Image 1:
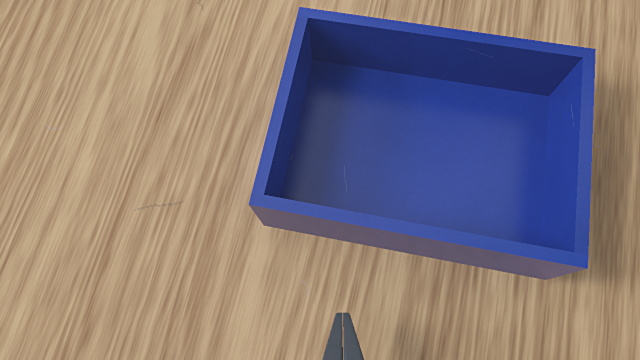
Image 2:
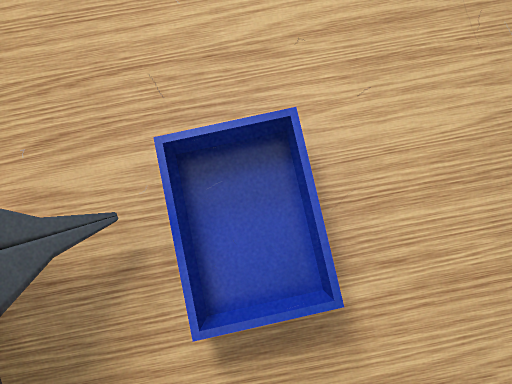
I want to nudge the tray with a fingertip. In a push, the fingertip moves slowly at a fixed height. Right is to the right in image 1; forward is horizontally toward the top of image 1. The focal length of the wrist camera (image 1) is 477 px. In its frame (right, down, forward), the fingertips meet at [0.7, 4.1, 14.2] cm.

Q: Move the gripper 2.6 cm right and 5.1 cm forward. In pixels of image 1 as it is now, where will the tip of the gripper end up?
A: [420, 153]

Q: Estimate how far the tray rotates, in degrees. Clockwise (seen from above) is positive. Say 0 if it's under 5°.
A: 0
